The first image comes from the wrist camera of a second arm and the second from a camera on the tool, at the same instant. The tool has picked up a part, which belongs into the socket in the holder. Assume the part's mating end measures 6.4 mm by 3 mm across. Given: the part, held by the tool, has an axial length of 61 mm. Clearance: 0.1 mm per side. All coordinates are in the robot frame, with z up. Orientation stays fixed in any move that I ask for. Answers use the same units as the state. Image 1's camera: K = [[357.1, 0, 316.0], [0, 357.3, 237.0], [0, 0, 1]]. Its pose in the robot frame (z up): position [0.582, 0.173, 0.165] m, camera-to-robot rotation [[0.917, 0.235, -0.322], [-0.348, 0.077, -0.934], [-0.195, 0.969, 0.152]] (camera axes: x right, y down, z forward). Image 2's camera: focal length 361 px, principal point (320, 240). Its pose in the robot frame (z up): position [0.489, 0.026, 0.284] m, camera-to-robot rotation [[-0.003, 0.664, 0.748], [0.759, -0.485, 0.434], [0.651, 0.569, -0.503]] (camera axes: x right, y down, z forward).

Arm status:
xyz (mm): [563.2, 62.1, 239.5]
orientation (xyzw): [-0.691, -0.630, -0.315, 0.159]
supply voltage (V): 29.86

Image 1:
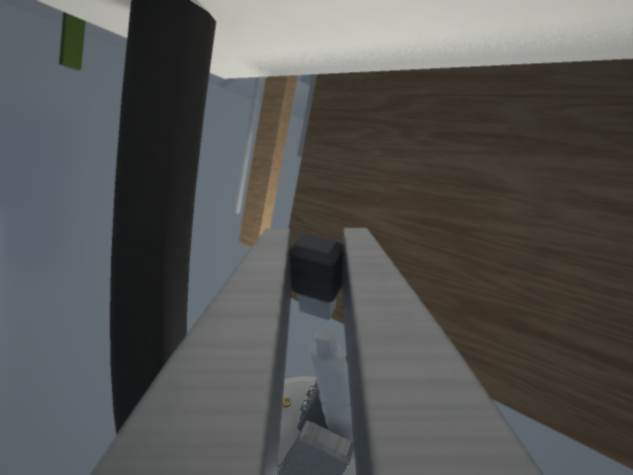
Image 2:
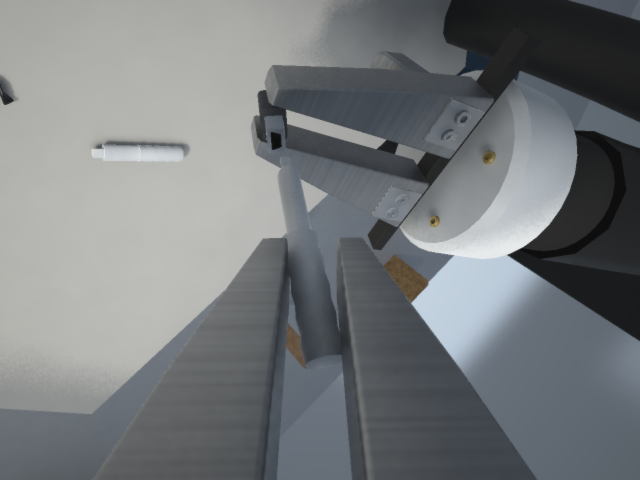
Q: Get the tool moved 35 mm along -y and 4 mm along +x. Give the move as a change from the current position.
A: [4.0, -35.0, 0.0]
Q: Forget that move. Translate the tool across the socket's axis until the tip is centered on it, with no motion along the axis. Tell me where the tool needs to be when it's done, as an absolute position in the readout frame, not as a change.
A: [560.7, 60.4, 238.5]
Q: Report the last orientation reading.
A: [-0.691, -0.630, -0.315, 0.159]
